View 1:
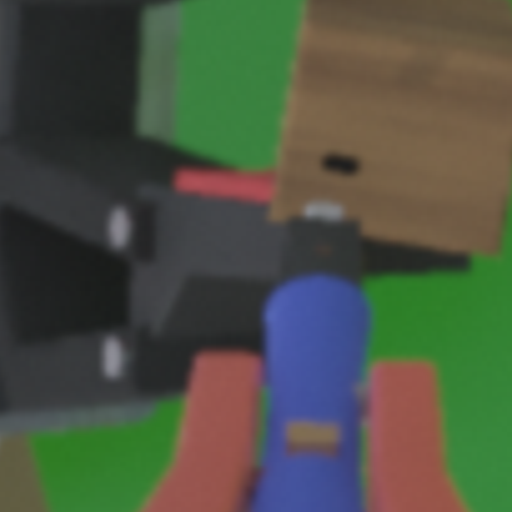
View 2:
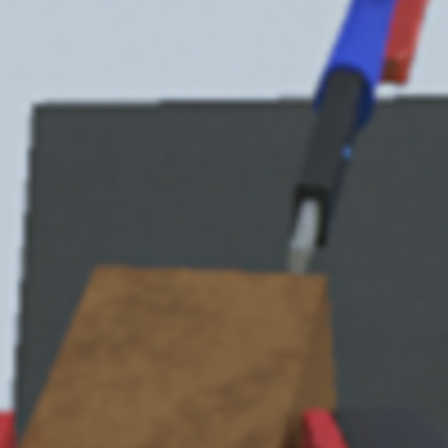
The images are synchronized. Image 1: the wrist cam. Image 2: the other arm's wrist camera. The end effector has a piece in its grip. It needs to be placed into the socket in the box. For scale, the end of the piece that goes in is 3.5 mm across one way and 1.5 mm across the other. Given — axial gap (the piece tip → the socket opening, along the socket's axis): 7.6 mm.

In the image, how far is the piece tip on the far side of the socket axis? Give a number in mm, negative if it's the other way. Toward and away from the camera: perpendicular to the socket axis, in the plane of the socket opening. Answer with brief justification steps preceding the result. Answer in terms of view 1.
View 1: tip at [325, 211], socket at [340, 164]
View 2: tip at [297, 261], socket at [254, 322]
Let g be the gap along the axis, d the offset away from view 1's camera, and s the offset to the right in view 1
s ≈ -1.3 mm
In view 1 it looks 4.4 mm out along the axis: 0.29 g + 0.96 d + 0.01 s = 4.4
In view 2 it looks 6.4 mm out along the axis: 0.67 g + 0.14 d - 0.73 s = 6.4
Solving: g = 7.7 mm, d = 2.3 mm
So: +2.3

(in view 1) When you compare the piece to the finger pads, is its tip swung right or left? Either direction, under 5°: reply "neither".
neither
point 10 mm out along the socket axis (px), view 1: [339, 195]
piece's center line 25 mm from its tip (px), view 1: [319, 310]
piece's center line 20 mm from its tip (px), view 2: [334, 135]
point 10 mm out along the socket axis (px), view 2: [276, 252]
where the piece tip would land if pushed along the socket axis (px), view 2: [281, 315]
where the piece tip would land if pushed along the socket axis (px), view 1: [326, 187]

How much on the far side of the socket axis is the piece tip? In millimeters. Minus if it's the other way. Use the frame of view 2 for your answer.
-1.7

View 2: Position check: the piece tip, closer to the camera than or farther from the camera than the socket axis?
closer
